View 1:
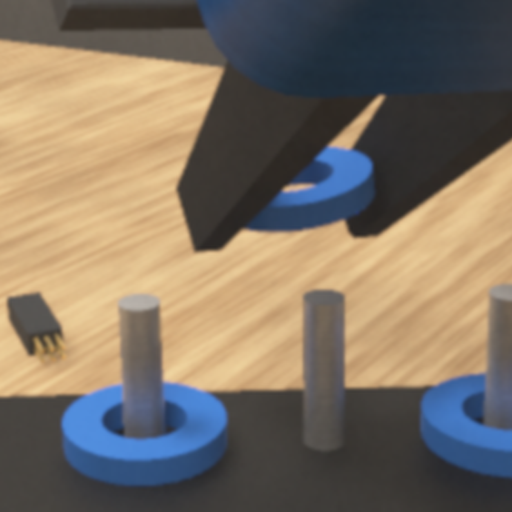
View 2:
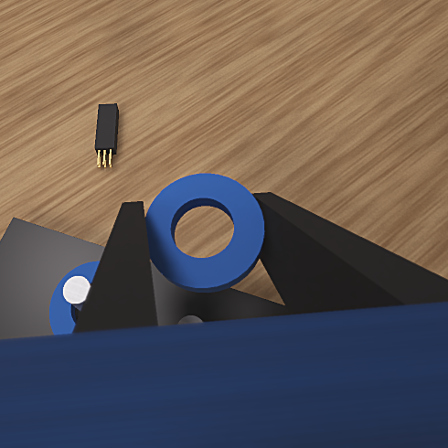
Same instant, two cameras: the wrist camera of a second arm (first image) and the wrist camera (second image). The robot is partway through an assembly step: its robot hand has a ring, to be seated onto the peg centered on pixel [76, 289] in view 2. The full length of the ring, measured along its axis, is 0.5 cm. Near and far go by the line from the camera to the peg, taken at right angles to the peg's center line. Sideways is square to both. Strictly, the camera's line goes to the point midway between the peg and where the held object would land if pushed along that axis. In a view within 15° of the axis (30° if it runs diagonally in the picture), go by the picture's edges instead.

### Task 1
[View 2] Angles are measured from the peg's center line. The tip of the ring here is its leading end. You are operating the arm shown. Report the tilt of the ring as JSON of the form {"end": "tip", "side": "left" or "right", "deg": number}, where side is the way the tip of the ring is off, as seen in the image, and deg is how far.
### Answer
{"end": "tip", "side": "right", "deg": 7}
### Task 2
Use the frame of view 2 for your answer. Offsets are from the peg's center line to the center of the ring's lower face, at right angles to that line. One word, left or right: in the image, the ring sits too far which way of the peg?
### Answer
right
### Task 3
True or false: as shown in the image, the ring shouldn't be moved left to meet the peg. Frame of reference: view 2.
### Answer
False
